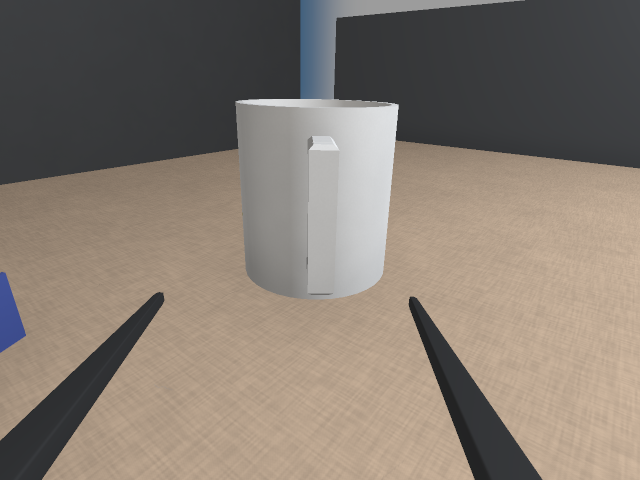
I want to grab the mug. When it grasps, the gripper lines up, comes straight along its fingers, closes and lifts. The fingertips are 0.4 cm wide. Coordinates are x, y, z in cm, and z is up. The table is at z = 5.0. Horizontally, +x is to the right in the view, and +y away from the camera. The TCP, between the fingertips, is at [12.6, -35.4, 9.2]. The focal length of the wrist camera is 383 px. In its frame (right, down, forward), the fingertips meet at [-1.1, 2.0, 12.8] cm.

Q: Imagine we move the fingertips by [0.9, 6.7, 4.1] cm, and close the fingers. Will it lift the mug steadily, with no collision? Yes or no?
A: Yes
